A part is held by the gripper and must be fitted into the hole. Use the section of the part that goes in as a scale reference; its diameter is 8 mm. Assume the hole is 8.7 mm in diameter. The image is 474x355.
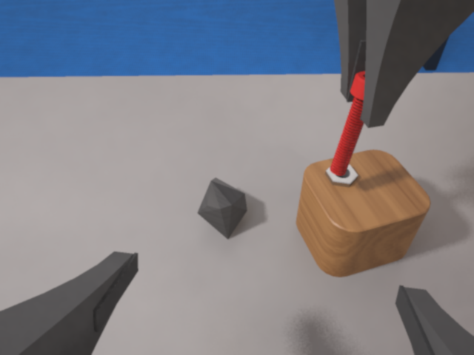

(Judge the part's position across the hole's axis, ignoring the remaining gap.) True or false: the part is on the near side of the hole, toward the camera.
True

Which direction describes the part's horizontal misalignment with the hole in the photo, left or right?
Left

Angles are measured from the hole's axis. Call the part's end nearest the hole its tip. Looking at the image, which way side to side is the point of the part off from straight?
Left

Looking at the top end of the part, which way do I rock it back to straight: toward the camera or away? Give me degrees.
Toward the camera, 8°

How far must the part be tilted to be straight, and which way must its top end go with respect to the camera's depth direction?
8 degrees, top end toward the camera

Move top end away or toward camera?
toward
